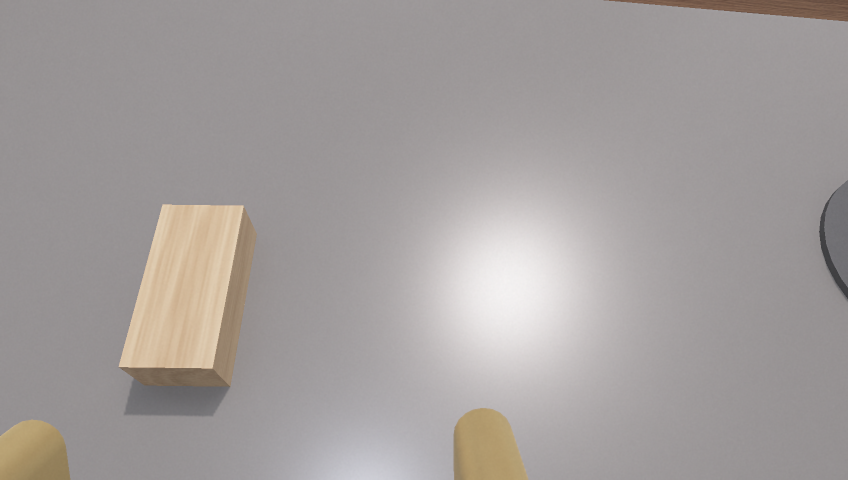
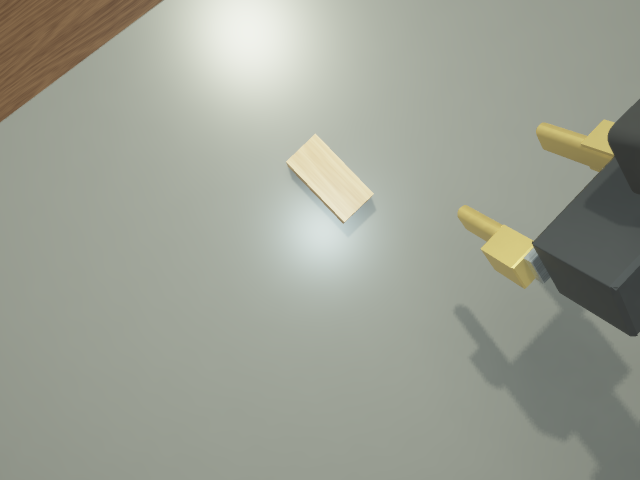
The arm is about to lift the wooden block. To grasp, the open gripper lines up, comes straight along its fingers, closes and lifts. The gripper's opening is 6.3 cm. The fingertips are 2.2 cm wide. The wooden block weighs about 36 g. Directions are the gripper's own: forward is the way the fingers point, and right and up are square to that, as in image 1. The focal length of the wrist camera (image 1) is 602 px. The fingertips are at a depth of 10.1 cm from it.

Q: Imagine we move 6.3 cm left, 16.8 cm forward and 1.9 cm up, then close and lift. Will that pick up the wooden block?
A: Yes
